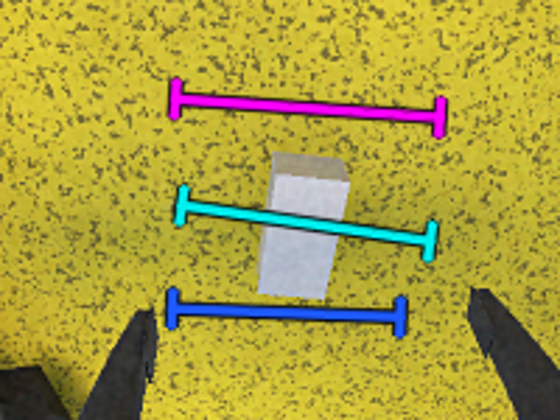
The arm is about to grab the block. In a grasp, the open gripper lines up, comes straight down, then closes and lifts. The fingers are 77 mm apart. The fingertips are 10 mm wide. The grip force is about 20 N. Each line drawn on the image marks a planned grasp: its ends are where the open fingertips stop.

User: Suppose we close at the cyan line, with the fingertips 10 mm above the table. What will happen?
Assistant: It's held firmly, and lifts cleanly.
